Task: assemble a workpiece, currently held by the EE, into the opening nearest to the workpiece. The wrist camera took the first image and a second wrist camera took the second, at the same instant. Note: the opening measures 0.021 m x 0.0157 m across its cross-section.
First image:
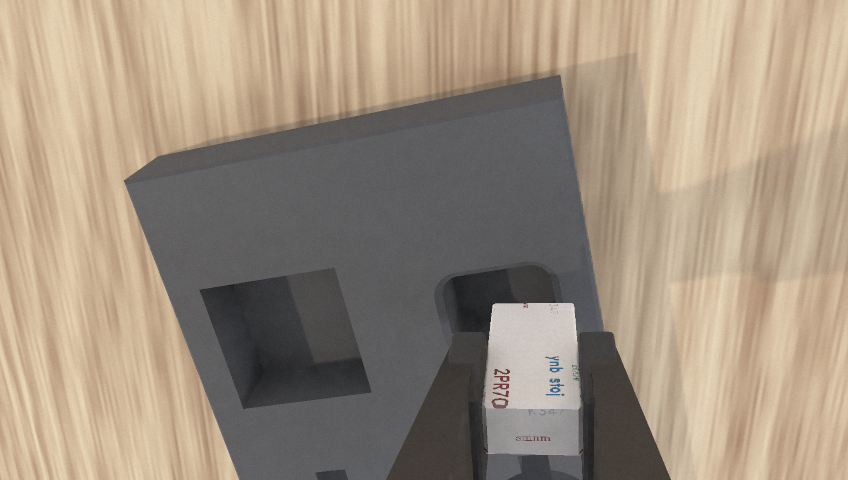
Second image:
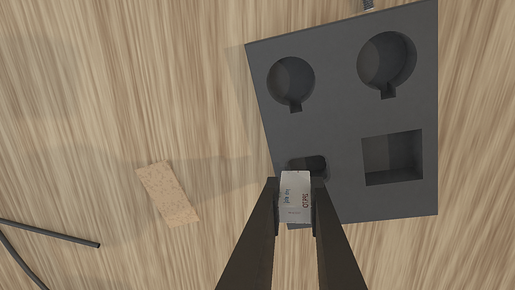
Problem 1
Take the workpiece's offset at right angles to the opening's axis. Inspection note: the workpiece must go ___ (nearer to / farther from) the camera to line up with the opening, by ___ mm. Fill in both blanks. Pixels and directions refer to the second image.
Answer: Nearer to, 0.6 mm

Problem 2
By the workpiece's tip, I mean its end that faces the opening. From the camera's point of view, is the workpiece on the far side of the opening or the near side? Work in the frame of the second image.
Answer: The far side

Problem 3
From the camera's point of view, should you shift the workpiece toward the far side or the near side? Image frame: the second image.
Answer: The near side

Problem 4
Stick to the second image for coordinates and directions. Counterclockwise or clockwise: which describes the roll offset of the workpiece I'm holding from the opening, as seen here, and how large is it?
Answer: Clockwise, 9°.

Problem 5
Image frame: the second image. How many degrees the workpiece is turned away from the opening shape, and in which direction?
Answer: 9° clockwise

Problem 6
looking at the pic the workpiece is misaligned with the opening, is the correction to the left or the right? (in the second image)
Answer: to the right
